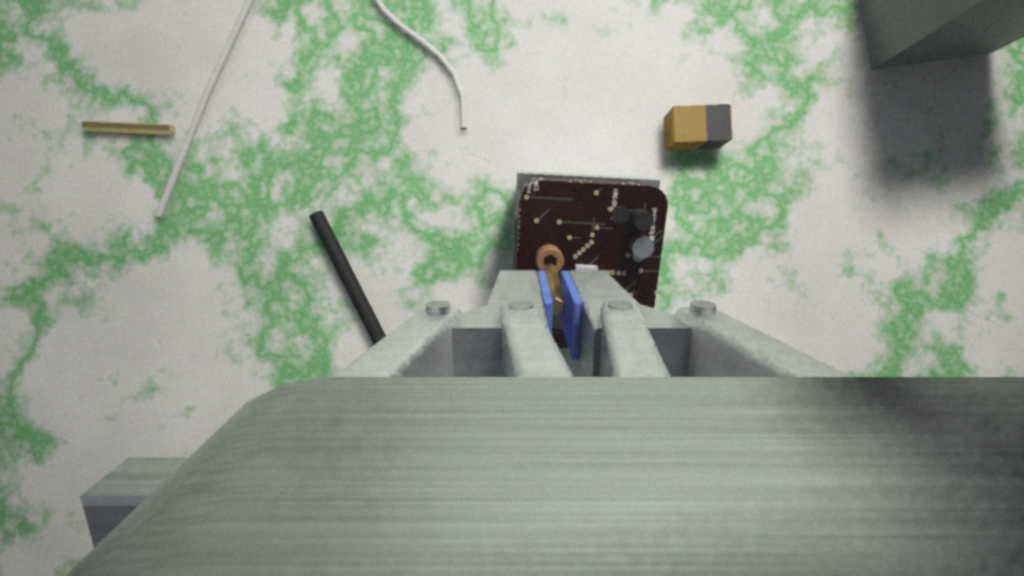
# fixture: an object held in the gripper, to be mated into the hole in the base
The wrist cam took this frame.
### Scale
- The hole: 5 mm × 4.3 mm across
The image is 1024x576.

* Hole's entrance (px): (550, 261)
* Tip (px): (550, 270)
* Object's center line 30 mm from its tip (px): (554, 297)
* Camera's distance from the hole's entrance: 16.4 cm
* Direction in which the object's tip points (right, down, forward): [0.04, -0.26, 0.96]

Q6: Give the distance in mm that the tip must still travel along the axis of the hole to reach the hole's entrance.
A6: Can't tell exactly from nearly end-on: roughly 7 to 24 mm. A look from the side would help.
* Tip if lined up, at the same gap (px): (552, 268)
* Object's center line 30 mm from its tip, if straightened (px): (558, 298)
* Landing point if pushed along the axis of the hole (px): (547, 263)

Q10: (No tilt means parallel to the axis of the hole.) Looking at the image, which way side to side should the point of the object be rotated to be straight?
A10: Left

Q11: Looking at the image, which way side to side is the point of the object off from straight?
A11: Right
